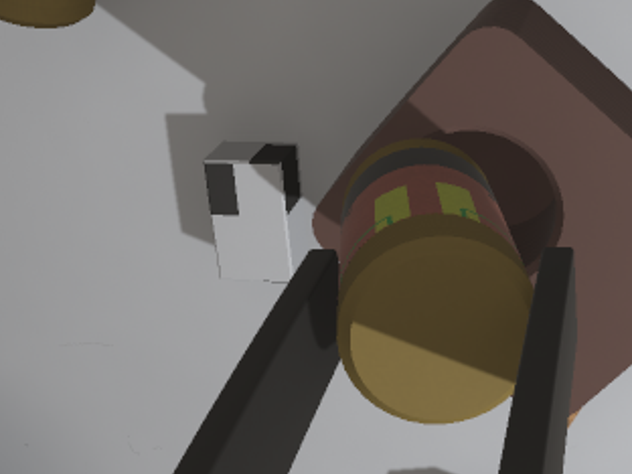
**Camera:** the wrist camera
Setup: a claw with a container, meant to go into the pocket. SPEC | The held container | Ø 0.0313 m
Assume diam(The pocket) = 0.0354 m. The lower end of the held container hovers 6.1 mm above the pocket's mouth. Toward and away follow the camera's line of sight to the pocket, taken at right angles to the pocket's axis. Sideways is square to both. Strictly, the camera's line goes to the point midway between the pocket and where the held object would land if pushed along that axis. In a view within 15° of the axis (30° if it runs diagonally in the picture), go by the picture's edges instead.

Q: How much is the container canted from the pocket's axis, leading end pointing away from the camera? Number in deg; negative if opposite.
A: 12
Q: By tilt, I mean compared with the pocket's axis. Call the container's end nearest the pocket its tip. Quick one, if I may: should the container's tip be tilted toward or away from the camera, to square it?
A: Toward
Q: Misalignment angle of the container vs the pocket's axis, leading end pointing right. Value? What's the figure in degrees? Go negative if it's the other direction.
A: -12
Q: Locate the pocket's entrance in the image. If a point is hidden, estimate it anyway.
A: [472, 211]
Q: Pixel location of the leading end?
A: [417, 209]
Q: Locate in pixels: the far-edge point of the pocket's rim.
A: [443, 277]
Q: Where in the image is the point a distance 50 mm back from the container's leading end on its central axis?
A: [435, 307]
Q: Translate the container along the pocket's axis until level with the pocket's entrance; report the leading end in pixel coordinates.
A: [423, 197]
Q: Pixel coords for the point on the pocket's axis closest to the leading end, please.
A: [468, 224]
